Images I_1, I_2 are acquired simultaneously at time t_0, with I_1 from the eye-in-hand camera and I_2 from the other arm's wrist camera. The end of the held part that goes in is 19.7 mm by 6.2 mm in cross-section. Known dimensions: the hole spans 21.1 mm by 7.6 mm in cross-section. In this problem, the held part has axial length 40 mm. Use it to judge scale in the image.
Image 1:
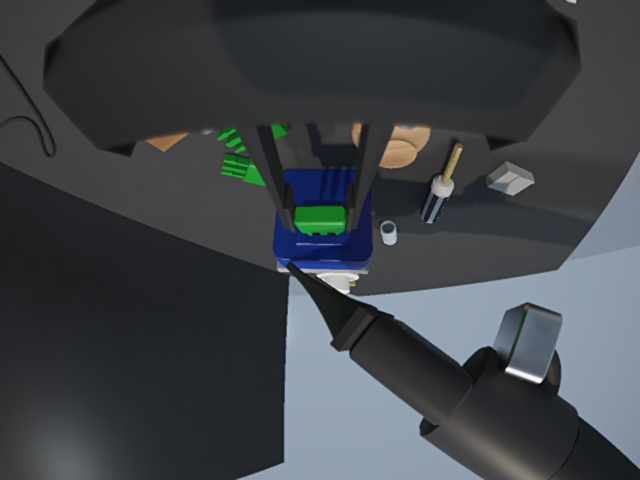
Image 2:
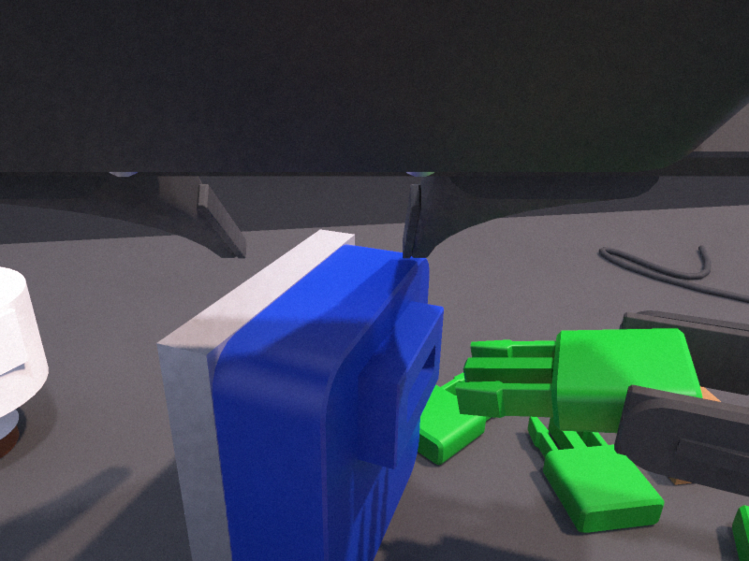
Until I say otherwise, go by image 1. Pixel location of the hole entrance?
[323, 229]

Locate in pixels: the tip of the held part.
[324, 229]

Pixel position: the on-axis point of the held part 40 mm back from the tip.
[319, 214]

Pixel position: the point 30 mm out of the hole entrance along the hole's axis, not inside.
[322, 207]

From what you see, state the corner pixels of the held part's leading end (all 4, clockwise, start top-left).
[309, 224], [339, 224], [339, 235], [308, 235]

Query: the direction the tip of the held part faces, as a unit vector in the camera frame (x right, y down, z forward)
[0.03, 0.12, 0.99]

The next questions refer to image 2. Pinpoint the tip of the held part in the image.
[466, 375]

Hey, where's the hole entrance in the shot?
[422, 381]

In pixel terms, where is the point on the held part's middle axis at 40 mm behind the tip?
[689, 378]

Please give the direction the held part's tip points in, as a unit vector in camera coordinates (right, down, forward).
[-0.93, 0.05, 0.37]

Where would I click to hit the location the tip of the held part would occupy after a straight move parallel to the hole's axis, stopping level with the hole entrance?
[422, 366]

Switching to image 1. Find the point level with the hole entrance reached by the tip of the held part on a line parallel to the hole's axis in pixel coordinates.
[324, 235]

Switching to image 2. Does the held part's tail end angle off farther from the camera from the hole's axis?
No

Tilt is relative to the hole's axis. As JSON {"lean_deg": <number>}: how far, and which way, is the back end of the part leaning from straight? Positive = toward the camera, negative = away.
{"lean_deg": 6}

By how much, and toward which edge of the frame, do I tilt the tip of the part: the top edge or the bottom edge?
11° toward the top edge

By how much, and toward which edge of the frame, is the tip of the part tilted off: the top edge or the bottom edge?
11° toward the bottom edge

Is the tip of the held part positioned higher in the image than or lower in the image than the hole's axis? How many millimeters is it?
Higher, 3.1 mm

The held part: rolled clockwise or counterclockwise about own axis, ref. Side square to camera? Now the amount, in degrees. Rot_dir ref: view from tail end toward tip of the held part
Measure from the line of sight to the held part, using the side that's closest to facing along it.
Counterclockwise, 33°

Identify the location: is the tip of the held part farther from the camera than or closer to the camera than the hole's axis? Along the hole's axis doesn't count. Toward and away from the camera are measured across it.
Closer

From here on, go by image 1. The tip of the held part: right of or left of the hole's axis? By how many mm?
Right, 0.2 mm
